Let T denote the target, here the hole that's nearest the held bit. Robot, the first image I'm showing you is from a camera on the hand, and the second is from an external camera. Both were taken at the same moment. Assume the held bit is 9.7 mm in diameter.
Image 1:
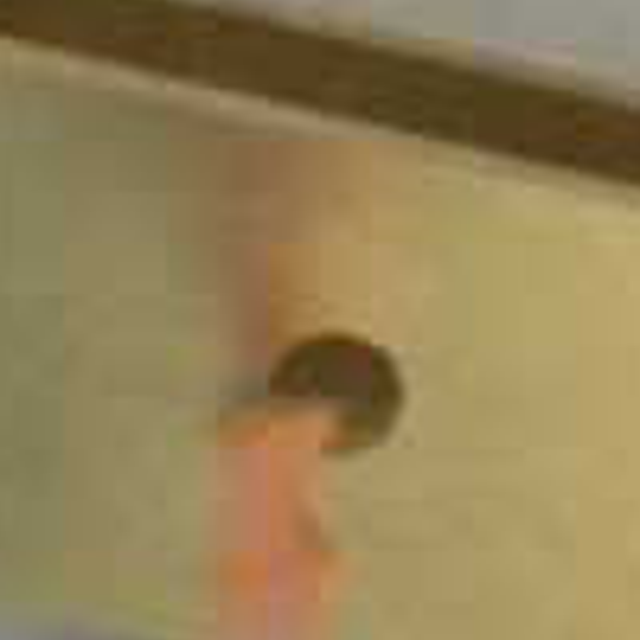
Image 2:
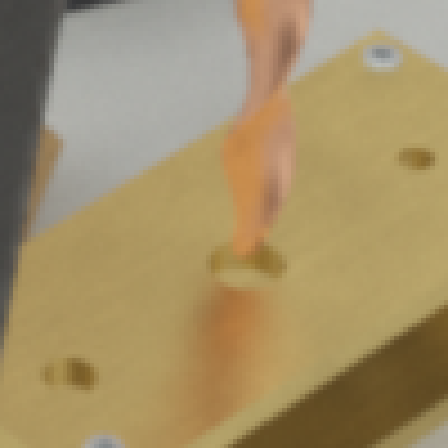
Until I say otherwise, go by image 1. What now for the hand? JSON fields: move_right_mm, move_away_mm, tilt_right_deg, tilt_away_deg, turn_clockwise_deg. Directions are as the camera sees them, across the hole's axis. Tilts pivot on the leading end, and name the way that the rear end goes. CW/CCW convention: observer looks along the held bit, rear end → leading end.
{"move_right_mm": 3.9, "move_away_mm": -1.8, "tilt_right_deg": 0, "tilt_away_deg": 0, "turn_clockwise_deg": 0}
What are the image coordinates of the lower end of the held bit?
(281, 426)
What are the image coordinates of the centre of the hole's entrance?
(334, 395)
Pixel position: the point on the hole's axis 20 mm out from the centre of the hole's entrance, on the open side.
(338, 515)
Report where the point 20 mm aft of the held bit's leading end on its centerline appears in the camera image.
(280, 549)
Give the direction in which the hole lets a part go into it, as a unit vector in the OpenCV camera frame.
[-0.01, -0.43, 0.90]
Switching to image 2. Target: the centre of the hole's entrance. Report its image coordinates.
(247, 264)
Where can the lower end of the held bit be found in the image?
(250, 235)
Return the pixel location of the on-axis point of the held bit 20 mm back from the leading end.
(262, 116)
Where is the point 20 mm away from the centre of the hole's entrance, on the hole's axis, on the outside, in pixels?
(259, 145)
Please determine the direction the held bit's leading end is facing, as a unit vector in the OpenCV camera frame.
[0.05, 0.76, 0.65]
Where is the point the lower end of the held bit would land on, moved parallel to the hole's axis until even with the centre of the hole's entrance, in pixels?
(249, 243)
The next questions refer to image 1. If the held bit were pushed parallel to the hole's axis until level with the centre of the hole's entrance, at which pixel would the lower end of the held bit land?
(281, 418)
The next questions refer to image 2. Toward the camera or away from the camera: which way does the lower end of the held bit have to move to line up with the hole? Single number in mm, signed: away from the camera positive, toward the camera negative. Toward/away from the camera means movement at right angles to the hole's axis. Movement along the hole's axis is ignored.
-4
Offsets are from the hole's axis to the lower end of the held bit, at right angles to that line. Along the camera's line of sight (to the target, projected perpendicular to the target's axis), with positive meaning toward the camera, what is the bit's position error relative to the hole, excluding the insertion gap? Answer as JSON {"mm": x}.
{"mm": -4}
